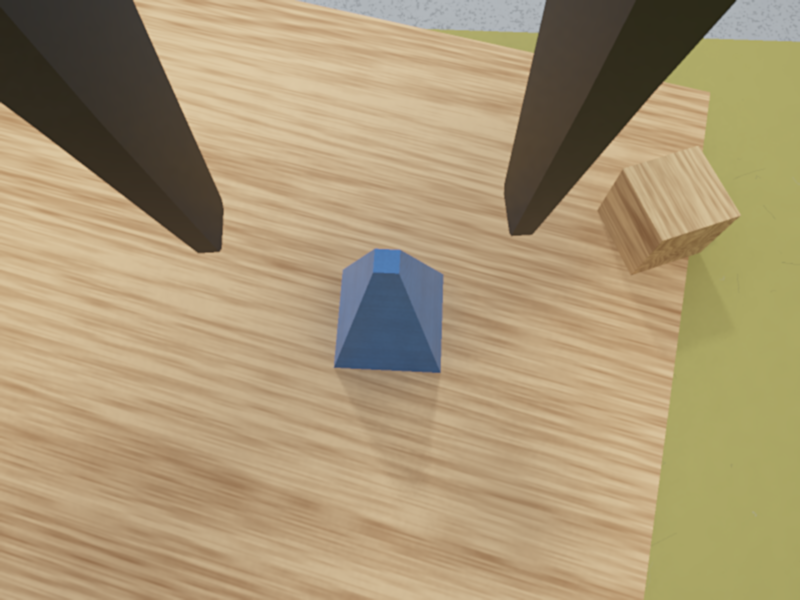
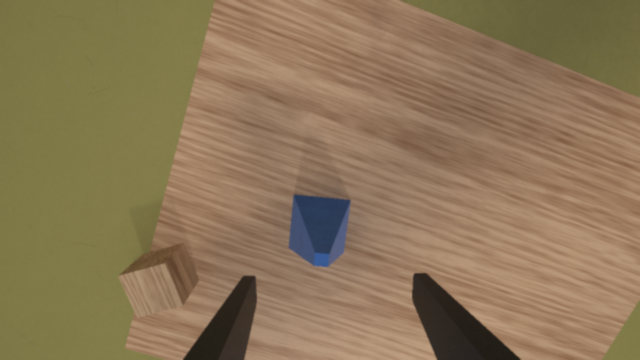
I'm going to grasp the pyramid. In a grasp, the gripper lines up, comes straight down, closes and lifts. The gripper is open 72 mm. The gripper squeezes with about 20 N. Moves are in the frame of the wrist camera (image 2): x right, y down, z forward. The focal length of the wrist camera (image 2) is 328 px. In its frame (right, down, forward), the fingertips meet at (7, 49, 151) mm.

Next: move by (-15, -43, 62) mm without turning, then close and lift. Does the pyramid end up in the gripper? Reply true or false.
false

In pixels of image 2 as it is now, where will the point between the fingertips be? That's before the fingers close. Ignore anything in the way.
(306, 189)

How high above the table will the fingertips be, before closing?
35 mm

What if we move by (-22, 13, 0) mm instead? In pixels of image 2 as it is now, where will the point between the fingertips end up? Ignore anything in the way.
(287, 314)
